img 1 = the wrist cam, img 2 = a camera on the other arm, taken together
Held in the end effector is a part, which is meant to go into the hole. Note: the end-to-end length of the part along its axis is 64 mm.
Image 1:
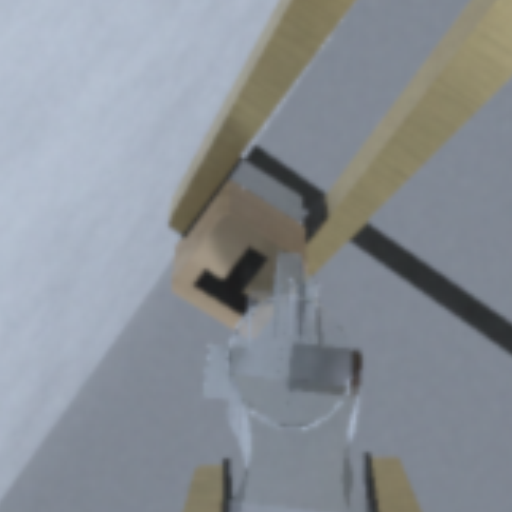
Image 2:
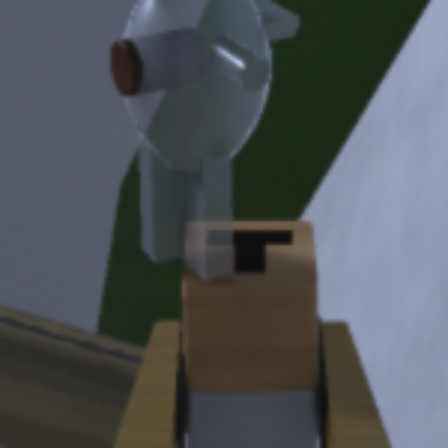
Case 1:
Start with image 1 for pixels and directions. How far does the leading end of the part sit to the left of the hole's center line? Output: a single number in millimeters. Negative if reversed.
-7.1
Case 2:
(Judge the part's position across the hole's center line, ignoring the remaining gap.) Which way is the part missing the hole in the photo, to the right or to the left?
It's missing it to the right.
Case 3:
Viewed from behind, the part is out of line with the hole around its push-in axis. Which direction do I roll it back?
Clockwise
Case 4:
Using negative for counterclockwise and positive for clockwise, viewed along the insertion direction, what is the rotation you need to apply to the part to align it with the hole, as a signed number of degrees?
+28°
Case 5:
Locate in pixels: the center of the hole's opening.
(239, 277)
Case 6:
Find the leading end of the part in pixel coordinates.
(286, 281)
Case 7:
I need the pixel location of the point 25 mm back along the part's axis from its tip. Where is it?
(291, 363)
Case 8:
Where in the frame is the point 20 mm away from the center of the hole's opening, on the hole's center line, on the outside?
(239, 340)
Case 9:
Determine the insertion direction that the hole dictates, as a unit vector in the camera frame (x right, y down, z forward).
[0.03, -0.29, 0.96]
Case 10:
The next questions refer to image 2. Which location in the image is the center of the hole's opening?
(249, 251)
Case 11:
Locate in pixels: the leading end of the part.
(199, 259)
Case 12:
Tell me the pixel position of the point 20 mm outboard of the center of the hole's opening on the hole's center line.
(247, 97)
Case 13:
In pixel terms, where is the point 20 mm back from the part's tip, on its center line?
(196, 102)
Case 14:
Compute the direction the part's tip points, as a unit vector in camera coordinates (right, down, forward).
[0.02, 0.97, 0.26]
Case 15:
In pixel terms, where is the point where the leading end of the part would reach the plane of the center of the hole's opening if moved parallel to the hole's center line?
(200, 267)
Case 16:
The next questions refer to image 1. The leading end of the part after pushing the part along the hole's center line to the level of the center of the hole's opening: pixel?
(285, 278)
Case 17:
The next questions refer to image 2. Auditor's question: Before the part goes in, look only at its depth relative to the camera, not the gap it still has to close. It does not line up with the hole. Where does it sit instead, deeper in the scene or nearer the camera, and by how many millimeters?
Nearer the camera, 3.8 mm
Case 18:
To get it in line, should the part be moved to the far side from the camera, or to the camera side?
To the far side from the camera, 3.8 mm.
